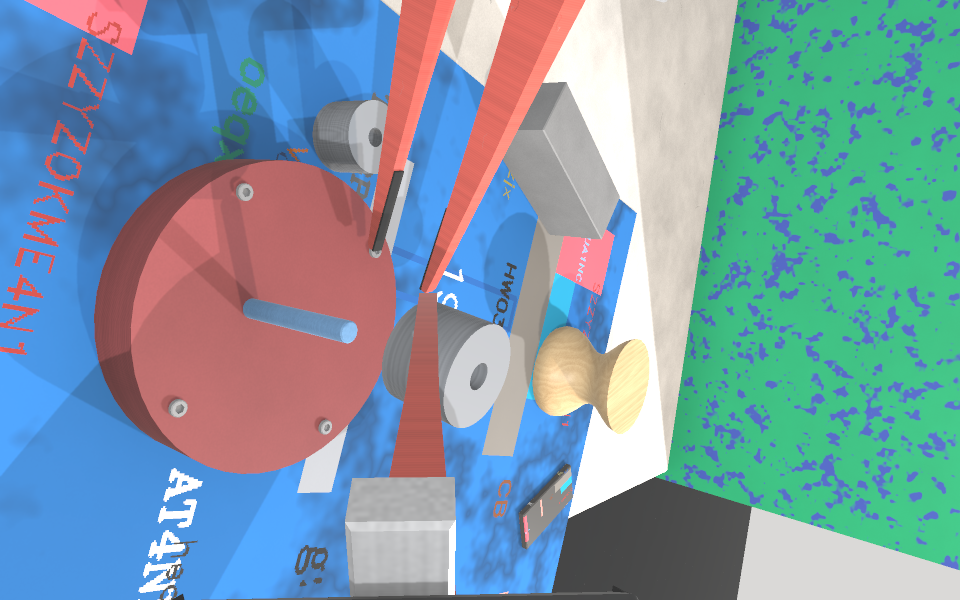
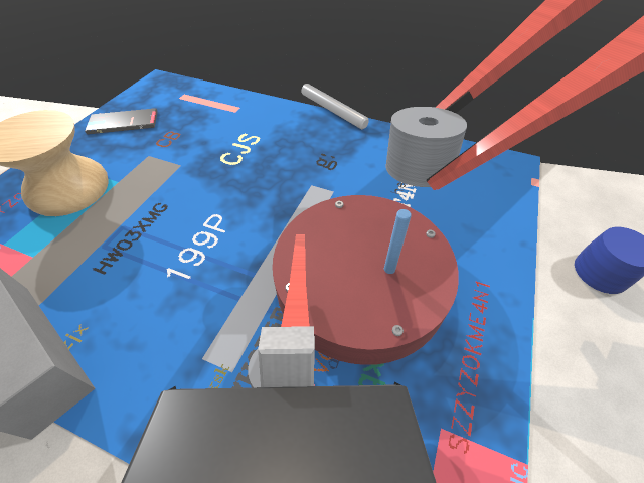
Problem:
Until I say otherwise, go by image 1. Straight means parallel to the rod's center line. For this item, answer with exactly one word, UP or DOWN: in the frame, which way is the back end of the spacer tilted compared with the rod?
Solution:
DOWN

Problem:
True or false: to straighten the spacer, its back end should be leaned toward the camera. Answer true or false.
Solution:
true

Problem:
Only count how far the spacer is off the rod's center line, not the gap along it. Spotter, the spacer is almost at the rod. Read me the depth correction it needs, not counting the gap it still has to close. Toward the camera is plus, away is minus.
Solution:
-1.3 mm

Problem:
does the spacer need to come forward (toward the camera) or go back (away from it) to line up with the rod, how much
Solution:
back, 1.3 mm

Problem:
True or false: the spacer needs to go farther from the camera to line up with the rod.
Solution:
True
